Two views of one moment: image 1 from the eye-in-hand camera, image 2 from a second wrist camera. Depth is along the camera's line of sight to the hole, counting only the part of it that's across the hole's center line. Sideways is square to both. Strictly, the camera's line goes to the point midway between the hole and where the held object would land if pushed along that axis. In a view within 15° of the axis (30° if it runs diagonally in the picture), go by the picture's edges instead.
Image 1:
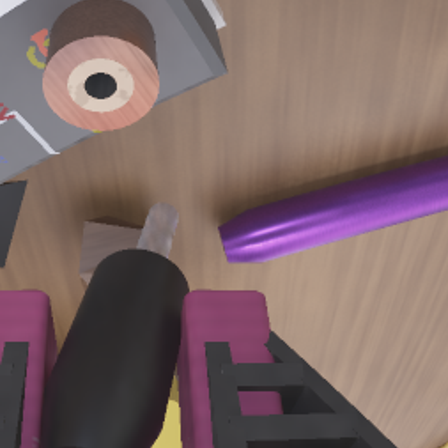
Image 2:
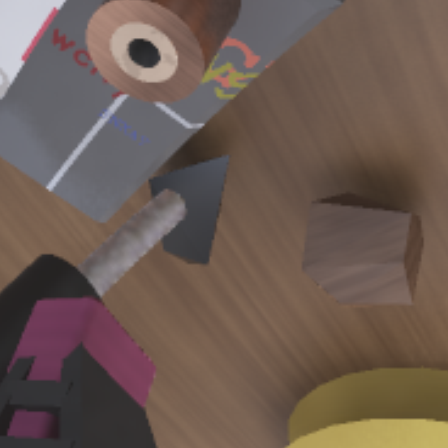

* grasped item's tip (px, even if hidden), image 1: x=164, y=213
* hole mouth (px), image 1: x=100, y=85
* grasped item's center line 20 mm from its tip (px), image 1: x=136, y=302
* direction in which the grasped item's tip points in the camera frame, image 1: [0.21, -0.64, 0.74]
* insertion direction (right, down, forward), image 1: [0.00, -0.85, 0.53]
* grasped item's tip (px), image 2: x=175, y=202
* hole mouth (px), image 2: x=143, y=53
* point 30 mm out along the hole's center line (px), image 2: x=34, y=245
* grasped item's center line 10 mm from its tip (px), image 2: x=119, y=253
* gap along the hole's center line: 17.4 mm
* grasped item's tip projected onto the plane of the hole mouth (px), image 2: x=226, y=98
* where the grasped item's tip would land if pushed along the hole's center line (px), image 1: x=158, y=133
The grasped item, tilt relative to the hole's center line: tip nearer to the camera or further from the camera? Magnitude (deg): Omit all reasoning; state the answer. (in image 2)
2.2° further
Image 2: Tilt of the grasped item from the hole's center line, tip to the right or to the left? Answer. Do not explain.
right
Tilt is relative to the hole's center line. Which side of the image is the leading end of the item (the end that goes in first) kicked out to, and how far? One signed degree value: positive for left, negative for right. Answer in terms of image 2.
-20.4°
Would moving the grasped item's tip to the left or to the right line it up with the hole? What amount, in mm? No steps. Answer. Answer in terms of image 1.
8.3 mm left
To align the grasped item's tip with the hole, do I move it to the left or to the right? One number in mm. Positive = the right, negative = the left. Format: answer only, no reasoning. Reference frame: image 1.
-8.3
